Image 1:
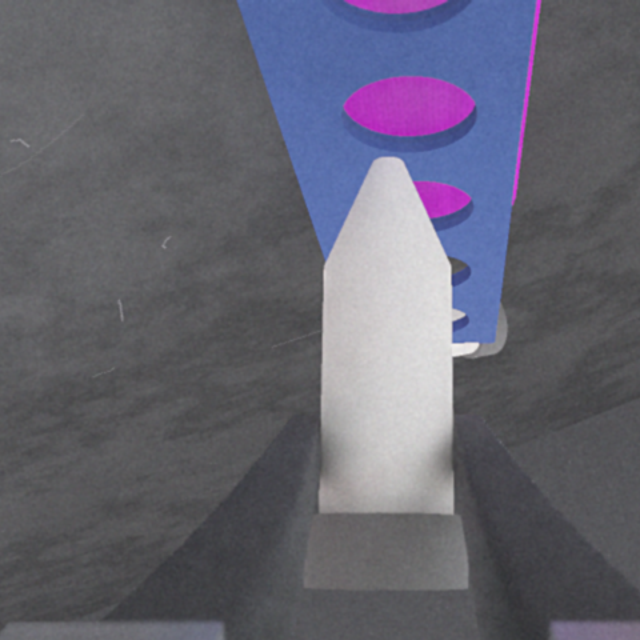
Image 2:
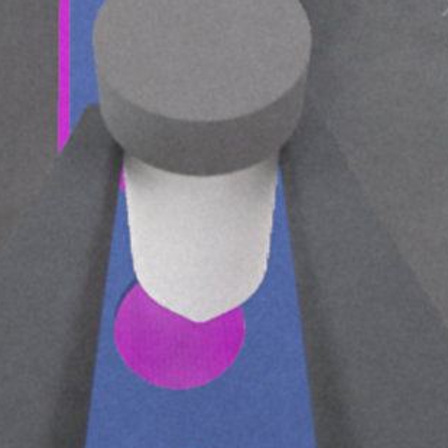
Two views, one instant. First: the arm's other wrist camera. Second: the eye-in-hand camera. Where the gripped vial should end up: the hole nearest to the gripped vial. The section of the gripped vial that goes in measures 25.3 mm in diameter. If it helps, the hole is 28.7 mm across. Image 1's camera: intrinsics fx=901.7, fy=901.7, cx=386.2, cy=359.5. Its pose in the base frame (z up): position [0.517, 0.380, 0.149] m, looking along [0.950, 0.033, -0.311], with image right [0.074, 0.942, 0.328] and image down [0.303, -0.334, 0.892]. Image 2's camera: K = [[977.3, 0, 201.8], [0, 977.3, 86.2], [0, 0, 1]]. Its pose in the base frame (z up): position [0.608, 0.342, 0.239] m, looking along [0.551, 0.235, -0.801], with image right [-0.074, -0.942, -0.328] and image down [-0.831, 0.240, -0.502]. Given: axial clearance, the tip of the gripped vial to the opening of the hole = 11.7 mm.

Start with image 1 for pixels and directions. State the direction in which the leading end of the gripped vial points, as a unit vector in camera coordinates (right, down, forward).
[0.01, -0.98, 0.22]

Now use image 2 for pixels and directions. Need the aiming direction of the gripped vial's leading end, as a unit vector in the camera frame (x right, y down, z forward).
[-0.01, 0.63, 0.78]

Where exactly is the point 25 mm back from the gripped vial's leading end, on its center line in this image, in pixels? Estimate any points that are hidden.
(200, 247)

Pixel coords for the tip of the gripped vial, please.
(199, 307)

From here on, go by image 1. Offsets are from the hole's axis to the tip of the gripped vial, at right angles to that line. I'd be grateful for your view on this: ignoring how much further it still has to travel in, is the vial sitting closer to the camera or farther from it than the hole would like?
closer

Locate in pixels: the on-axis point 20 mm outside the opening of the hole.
(410, 202)

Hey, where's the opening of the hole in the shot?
(409, 117)

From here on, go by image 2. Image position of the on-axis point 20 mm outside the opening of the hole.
(177, 287)

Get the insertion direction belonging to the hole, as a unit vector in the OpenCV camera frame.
[0.00, 0.55, 0.83]

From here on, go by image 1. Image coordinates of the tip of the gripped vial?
(388, 163)

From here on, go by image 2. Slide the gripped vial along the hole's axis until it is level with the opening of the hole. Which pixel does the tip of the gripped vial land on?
(200, 327)

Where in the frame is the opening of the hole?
(179, 322)

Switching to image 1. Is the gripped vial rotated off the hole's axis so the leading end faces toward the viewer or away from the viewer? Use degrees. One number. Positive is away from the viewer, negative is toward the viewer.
-5

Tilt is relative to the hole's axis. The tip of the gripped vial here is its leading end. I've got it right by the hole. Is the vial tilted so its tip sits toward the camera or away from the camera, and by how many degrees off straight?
Tip toward the camera, 5°

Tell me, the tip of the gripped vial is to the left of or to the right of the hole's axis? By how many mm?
4.5 mm left

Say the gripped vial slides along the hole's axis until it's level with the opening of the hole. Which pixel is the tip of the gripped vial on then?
(388, 114)
